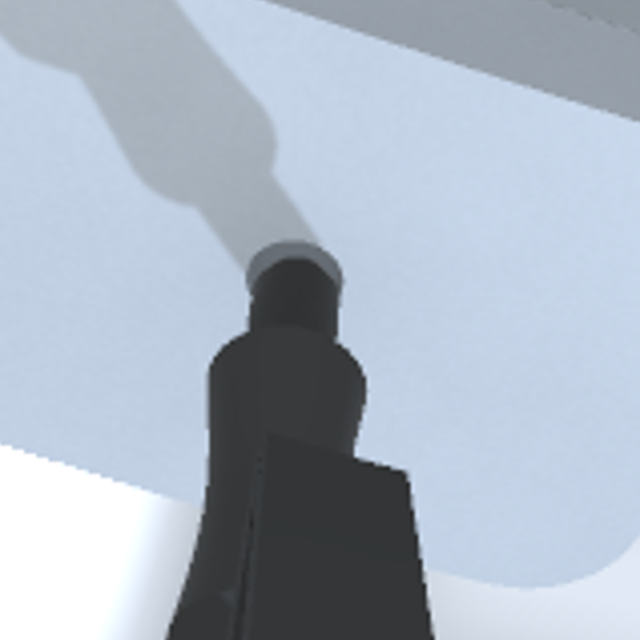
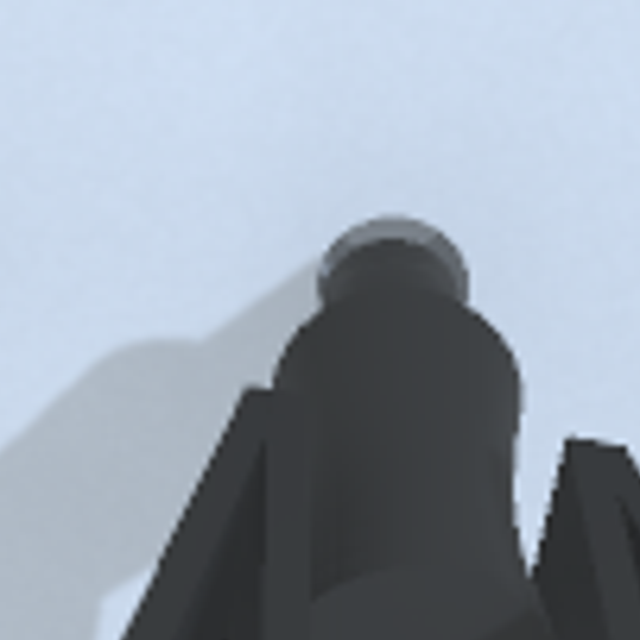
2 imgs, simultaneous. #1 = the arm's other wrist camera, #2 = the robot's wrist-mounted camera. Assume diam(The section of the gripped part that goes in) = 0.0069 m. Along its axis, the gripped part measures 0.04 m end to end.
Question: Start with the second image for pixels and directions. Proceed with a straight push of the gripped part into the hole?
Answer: Yes. It's lined up and straight, so slide it straight in.
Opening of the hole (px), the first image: (294, 280)
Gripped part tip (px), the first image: (297, 280)
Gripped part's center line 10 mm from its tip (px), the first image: (289, 357)
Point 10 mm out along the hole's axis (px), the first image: (287, 357)
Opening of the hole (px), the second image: (393, 286)
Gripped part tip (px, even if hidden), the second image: (389, 283)
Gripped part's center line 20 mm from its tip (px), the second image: (400, 461)
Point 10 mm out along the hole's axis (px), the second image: (397, 368)
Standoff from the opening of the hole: 0.2 mm
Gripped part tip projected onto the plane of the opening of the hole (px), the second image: (389, 282)
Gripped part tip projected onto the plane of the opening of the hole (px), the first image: (297, 279)
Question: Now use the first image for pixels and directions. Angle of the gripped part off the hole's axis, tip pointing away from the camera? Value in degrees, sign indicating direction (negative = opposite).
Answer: -0.1
